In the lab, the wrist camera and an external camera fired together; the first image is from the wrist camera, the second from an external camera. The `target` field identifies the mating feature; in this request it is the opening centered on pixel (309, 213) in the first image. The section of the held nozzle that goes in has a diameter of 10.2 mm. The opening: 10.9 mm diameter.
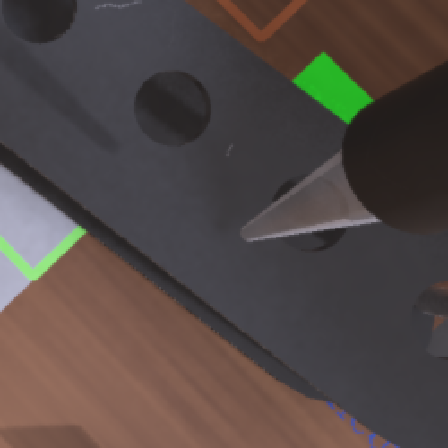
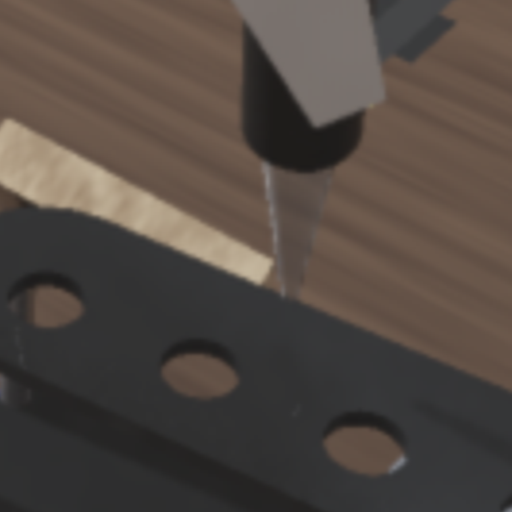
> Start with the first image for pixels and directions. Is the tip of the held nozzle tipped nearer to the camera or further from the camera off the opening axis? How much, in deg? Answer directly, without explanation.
nearer, 5°
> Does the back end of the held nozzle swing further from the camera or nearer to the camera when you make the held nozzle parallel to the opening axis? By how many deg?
nearer, 5°
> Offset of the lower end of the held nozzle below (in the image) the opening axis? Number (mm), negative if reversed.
4.0
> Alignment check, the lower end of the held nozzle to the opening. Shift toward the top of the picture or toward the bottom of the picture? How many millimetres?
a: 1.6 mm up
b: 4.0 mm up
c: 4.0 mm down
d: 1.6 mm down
b
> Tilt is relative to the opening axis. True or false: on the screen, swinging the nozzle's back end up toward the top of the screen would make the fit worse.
True
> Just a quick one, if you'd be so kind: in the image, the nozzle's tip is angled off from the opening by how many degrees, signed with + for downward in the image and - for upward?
+14°
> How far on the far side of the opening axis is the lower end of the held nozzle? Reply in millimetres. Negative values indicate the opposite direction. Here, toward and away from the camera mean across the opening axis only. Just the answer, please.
-11.3
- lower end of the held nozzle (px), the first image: [247, 233]
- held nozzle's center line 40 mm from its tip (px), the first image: [411, 163]
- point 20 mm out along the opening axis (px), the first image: [368, 219]
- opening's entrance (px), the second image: [200, 367]
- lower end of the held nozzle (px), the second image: [290, 297]
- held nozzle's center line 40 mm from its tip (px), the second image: [301, 123]
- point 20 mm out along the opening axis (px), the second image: [212, 260]
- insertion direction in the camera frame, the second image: [0.02, 0.80, 0.60]
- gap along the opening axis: 10.1 mm
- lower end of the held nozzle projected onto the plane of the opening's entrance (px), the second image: [282, 349]
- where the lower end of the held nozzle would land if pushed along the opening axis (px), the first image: [225, 229]
